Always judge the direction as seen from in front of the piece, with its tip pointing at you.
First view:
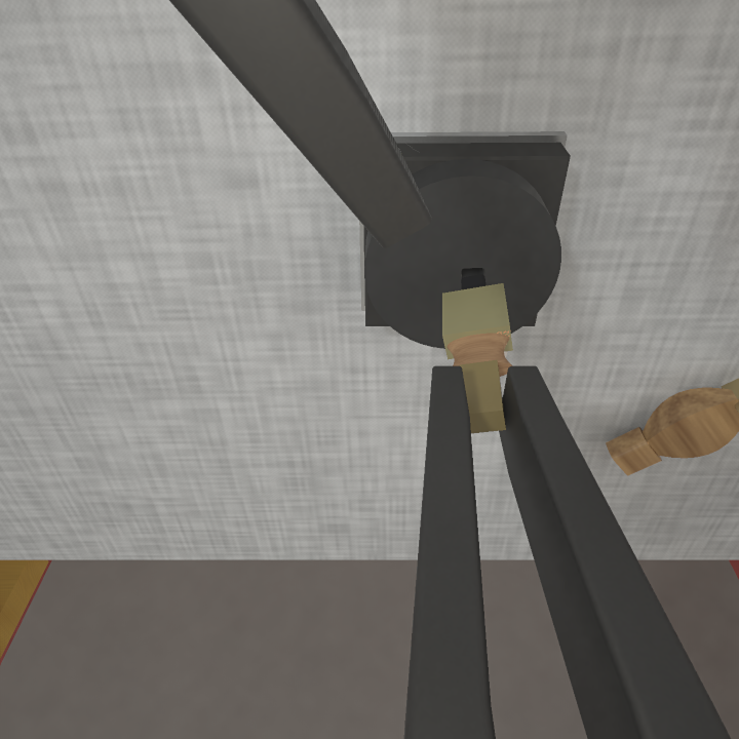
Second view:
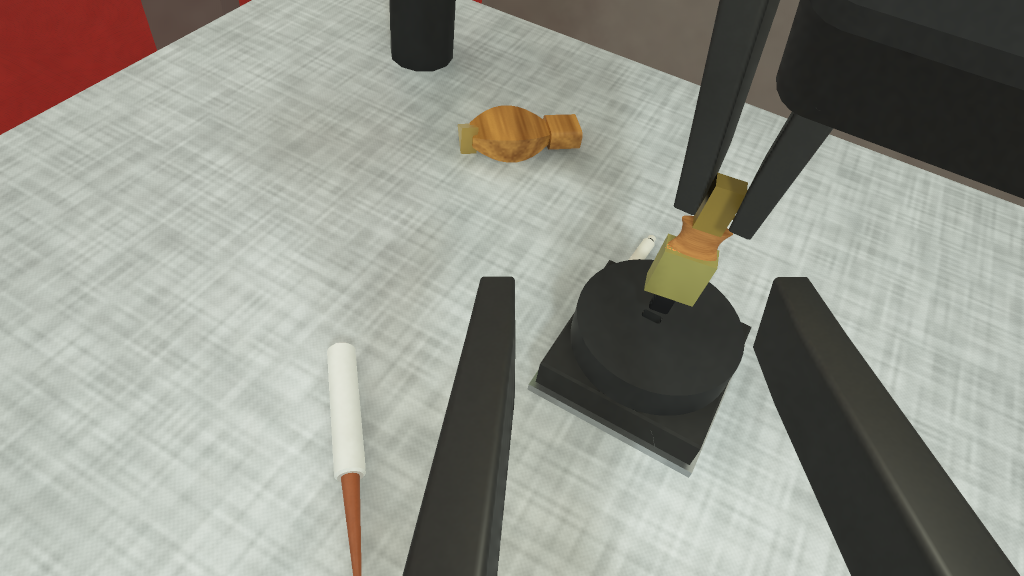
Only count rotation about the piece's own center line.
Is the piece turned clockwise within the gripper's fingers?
Yes
